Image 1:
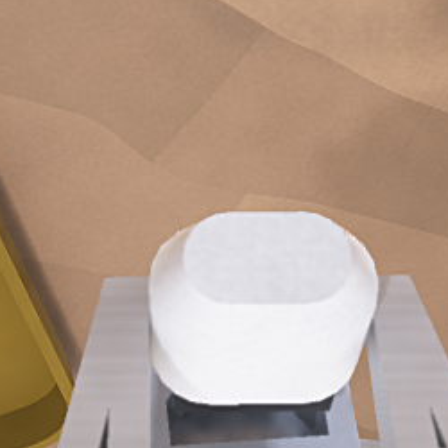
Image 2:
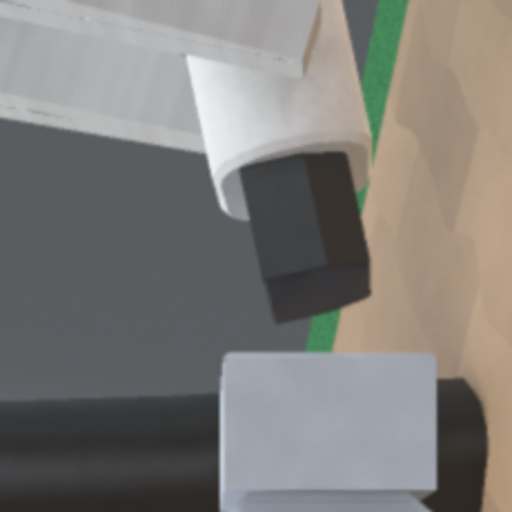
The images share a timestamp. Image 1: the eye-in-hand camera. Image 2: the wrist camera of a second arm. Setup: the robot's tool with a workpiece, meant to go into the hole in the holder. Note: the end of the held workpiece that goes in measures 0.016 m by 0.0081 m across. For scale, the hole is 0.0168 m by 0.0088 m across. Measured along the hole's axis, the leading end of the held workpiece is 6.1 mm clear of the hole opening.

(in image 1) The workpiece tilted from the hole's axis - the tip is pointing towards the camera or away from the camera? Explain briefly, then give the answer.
If it were straight, the workpiece would be seen about 31° from end-on
It's seen about 19° from end-on
Its tail end leans 31 - 19 = 12° towards the camera, so its tip points away from the camera
Answer: away
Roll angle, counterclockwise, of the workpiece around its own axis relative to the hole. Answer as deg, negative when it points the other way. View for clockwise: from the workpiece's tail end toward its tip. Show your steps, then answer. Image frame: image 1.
Across its tip, its midline runs from (172, 375) to (327, 374)
Matched to the hole, that would run from (172, 381) to (327, 368)
So it's rolled about 5° clockwise
Answer: -5
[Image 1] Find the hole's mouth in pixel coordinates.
(245, 404)
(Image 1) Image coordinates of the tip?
(250, 374)
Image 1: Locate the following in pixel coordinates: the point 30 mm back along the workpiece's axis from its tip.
(266, 263)
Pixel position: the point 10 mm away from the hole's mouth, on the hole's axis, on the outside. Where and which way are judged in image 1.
(252, 354)
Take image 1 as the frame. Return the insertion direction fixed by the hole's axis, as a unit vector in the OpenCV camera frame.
[-0.06, 0.57, 0.82]
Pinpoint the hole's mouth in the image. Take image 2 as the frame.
(320, 373)
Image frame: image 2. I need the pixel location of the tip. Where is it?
(320, 294)
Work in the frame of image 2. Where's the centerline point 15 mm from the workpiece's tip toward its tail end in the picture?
(279, 104)
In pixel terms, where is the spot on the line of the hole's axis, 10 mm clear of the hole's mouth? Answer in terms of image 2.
(320, 242)
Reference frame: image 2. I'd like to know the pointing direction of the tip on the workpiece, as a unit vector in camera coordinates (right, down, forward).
[0.21, 0.98, -0.05]
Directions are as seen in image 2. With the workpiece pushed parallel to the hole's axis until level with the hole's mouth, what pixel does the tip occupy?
(320, 373)
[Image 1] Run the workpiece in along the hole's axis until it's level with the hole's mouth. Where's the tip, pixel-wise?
(245, 404)
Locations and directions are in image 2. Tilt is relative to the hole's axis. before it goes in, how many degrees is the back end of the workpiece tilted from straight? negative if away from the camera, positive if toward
-2°
